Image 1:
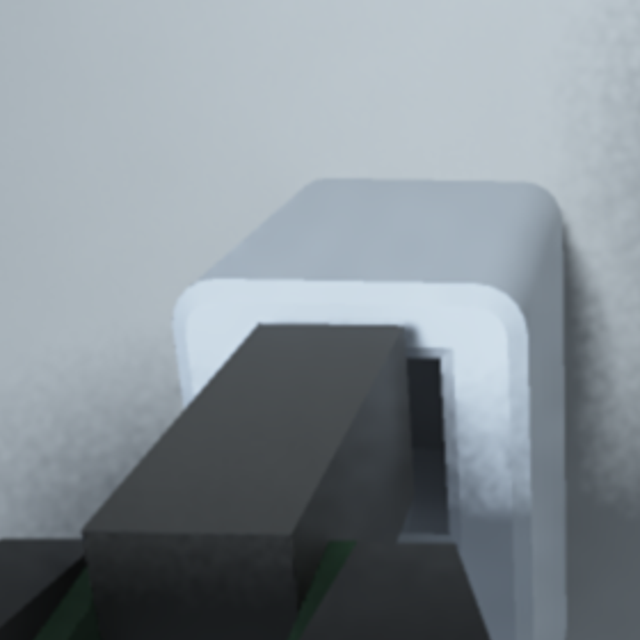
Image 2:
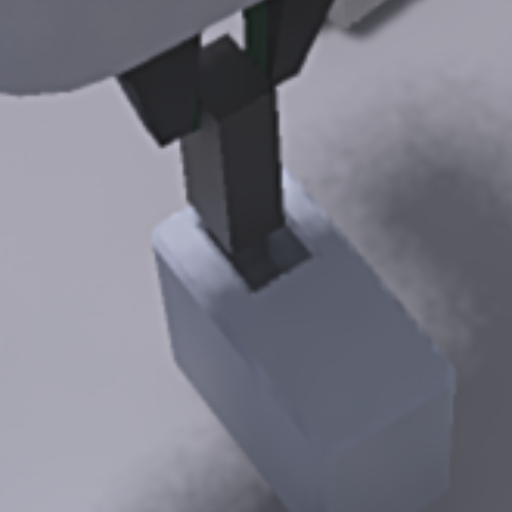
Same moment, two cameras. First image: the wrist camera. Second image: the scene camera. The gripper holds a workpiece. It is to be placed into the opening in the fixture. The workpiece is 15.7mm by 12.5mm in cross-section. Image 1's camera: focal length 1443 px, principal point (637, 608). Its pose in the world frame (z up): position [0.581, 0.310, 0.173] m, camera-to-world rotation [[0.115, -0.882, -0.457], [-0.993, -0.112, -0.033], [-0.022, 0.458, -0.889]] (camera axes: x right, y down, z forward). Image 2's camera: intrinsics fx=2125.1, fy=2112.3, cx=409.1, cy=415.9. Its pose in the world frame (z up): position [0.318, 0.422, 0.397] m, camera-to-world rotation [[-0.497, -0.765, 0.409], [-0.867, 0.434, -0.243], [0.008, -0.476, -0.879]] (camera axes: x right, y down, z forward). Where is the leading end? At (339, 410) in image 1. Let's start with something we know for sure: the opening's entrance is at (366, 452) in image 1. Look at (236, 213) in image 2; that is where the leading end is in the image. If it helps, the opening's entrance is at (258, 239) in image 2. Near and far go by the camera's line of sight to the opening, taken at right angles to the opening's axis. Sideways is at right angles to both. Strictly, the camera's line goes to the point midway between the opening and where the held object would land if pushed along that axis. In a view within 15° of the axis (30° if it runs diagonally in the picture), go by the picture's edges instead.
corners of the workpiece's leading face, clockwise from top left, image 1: (258, 322), (404, 324), (414, 494), (277, 491)
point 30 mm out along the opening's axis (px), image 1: (289, 599)
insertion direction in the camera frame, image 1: [0.02, -0.46, 0.89]
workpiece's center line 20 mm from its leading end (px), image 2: (230, 153)
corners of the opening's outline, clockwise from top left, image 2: (202, 226), (263, 192), (313, 252), (252, 288)
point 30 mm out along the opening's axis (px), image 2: (249, 150)
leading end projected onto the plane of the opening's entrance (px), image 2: (237, 224)
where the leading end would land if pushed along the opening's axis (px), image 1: (347, 396)

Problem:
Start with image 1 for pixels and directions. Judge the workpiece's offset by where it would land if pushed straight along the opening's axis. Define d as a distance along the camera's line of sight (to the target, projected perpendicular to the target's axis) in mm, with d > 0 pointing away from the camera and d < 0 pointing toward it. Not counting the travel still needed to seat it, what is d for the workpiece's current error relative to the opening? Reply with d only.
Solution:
-3.9

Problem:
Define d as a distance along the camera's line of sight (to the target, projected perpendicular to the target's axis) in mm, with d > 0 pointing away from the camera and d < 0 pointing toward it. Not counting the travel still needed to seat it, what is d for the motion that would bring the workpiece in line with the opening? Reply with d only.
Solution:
3.9

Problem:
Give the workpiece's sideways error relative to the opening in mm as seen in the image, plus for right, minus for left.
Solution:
-3.9 mm

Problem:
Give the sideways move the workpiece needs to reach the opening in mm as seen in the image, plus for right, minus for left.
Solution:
+3.9 mm
